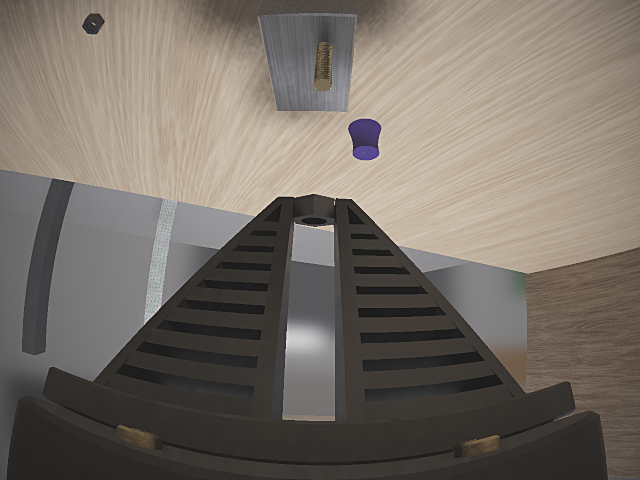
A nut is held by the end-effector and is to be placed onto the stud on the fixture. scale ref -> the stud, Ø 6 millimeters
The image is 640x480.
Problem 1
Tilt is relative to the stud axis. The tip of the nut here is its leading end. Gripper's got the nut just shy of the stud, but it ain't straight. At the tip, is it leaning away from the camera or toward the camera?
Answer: Toward
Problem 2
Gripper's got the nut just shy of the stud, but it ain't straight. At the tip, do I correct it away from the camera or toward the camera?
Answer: Away
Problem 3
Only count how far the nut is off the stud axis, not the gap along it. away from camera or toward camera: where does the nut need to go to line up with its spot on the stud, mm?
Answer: away from camera, 1.5 mm
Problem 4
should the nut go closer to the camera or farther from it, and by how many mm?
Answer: farther from the camera, 1.5 mm
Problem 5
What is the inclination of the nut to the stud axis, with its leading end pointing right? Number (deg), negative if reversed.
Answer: -1
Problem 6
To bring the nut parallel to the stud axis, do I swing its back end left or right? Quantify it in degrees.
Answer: 1 deg left
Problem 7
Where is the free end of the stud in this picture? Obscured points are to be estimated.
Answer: (322,85)
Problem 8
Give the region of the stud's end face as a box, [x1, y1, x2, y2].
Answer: [313, 79, 331, 92]
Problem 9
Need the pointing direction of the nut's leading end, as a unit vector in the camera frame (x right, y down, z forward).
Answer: [0.03, -0.98, 0.21]
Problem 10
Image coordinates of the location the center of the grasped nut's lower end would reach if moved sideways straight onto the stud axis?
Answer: (316,203)
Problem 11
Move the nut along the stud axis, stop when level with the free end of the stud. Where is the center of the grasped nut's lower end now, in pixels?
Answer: (321,82)
